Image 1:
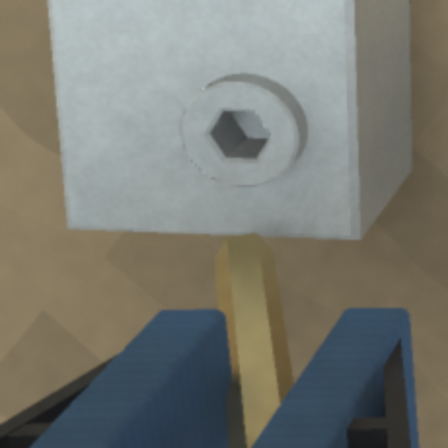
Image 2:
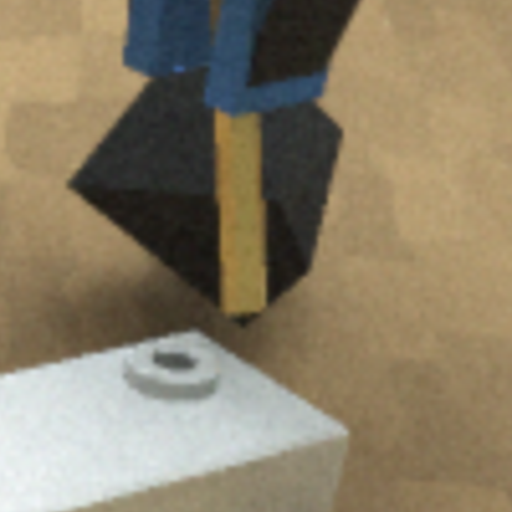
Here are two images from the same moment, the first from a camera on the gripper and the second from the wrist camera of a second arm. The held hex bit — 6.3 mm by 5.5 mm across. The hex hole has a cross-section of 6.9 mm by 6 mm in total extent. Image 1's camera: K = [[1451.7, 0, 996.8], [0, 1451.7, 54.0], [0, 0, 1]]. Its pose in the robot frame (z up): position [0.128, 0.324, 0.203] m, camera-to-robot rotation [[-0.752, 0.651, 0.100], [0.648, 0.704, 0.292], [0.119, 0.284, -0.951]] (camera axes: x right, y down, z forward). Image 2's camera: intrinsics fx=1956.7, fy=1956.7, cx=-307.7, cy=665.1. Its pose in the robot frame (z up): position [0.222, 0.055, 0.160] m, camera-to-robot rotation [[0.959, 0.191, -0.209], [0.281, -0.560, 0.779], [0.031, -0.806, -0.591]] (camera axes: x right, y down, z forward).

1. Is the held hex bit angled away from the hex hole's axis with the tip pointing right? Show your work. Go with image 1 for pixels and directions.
Tip at (243, 253)
30 mm back along its center line: (258, 377)
If it were straight, that would be at (131, 377)
The difference has a component of 115.0 px right
At about 10.39 px/mm, that's 115.0 / 10.39 = 11.1 mm
Its tail end leans asin(11.1 / 30) = 22° that way, so its tip points left
Answer: no

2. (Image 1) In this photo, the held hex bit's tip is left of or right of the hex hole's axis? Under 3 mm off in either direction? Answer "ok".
ok

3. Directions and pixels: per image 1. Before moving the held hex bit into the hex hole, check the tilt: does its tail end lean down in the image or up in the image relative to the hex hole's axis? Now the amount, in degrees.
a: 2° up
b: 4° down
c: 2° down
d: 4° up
b

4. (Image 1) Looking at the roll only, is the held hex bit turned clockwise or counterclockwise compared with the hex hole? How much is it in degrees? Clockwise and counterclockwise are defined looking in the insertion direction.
3° counterclockwise

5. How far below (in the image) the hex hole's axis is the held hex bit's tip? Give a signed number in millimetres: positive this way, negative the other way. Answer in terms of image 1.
13.5
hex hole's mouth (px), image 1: (238, 136)
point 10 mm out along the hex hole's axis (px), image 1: (205, 165)
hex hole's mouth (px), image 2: (174, 359)
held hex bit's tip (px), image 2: (245, 311)
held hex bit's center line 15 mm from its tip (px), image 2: (240, 208)
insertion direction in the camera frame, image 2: [-0.03, 0.81, 0.59]
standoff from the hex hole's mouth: 4.3 mm
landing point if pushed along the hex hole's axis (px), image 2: (239, 338)
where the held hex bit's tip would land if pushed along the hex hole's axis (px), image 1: (256, 239)
